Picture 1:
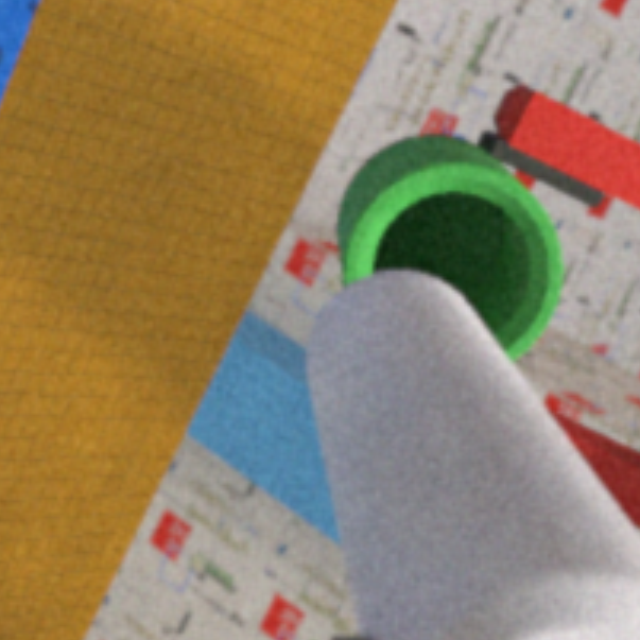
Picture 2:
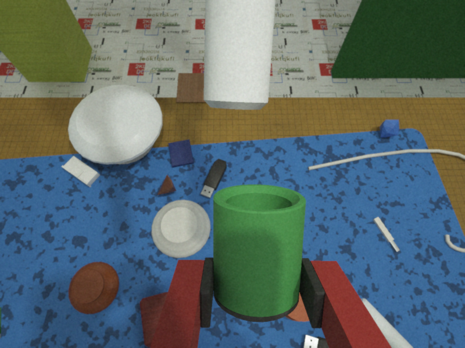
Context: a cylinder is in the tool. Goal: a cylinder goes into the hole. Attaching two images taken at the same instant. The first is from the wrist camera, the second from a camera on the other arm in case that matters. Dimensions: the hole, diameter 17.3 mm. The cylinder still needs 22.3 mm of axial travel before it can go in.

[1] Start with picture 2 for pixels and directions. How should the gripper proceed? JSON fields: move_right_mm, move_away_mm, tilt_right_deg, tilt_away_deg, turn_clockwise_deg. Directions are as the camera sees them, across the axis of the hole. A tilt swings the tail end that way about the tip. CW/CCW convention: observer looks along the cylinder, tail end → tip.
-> {"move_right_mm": 6.7, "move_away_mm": -5.0, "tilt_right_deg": -2, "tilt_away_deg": 2, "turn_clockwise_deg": 0}
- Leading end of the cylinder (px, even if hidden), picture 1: (394,354)
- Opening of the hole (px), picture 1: (453,273)
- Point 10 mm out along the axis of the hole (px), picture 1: (463,292)
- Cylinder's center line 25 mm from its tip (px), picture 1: (426,427)
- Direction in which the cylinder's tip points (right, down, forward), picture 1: [-0.16, -0.15, 0.98]
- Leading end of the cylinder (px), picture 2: (235,108)
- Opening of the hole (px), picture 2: (259,196)
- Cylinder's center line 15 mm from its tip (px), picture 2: (238,46)
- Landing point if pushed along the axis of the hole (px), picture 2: (234,189)
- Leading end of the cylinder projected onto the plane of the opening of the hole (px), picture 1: (382,303)
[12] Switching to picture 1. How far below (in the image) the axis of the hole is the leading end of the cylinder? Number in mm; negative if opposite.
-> +3.2
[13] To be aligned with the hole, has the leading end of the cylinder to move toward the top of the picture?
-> Yes
